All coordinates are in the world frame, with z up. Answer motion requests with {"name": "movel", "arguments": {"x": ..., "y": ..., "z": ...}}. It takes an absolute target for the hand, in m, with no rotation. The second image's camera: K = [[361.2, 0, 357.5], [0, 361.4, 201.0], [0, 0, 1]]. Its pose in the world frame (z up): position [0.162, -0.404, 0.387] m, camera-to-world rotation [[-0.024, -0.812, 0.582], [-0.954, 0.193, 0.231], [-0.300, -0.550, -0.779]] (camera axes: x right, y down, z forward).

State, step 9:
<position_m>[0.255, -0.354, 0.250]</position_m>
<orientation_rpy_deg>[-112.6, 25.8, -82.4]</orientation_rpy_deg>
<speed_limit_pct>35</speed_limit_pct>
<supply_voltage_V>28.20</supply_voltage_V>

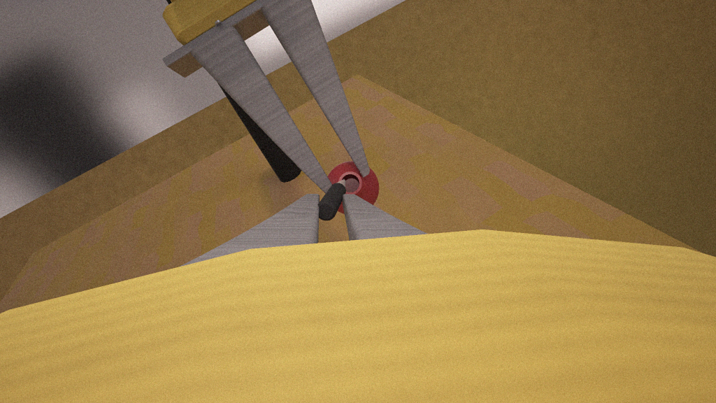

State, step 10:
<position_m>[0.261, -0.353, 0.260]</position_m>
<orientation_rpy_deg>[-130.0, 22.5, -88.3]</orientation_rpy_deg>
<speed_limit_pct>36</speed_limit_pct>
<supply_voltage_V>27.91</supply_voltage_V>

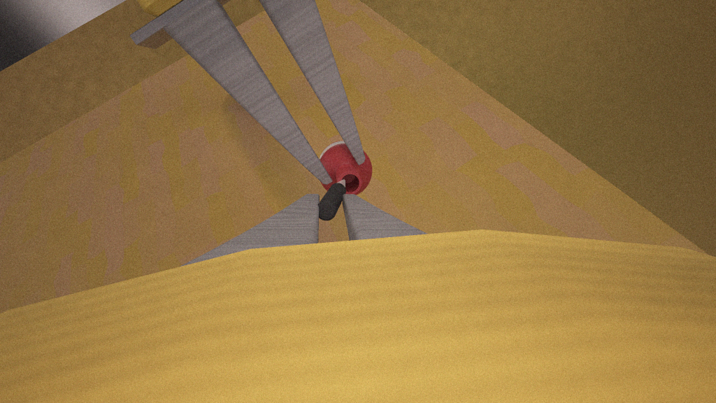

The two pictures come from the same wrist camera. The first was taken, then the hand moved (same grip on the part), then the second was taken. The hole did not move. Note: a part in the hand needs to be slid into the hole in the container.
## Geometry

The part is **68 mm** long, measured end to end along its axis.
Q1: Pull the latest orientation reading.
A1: [-130.0, 22.5, -88.3]
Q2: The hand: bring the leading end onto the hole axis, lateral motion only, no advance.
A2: {"name": "movel", "arguments": {"x": 0.260, "y": -0.356, "z": 0.258}}
